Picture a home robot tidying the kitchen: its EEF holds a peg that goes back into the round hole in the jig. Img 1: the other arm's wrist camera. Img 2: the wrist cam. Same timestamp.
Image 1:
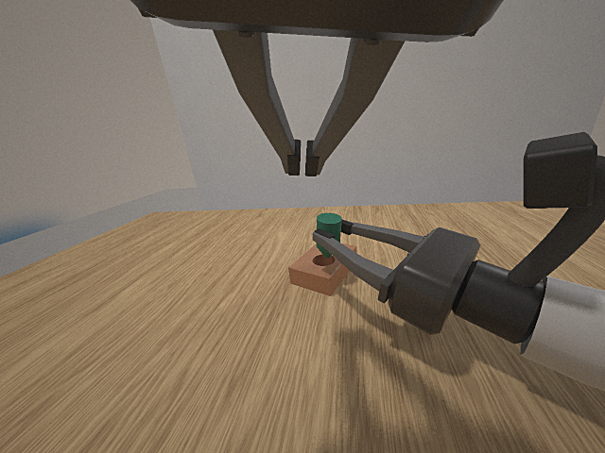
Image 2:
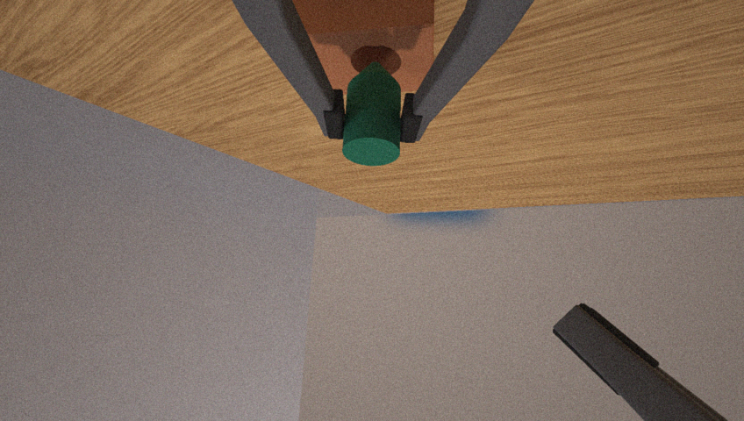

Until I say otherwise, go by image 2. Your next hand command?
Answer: Swing the peg's tail end 8 degrees farther from the camera, pivoting on its leading end. Move the peg 6 mm farther from the camera. Then push it straight in.
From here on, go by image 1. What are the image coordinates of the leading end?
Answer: [327, 256]
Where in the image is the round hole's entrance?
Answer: [323, 259]
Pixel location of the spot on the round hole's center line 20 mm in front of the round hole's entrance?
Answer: [322, 245]
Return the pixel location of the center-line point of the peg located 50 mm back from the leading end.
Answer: [329, 219]
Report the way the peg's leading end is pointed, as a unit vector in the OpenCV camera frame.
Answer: [0.01, 0.88, 0.47]
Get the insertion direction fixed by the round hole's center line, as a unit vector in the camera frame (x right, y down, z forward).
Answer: [0.10, 0.92, 0.38]
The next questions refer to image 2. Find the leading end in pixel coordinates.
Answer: [375, 65]
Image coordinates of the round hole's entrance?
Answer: [375, 62]
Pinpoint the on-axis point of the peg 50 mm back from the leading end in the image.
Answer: [371, 150]
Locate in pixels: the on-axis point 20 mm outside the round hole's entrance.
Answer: [373, 95]
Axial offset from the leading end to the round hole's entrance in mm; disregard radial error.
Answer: 6 mm
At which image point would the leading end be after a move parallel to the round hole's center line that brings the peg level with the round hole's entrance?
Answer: [376, 55]
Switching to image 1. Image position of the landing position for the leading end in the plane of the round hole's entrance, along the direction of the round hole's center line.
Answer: [327, 261]
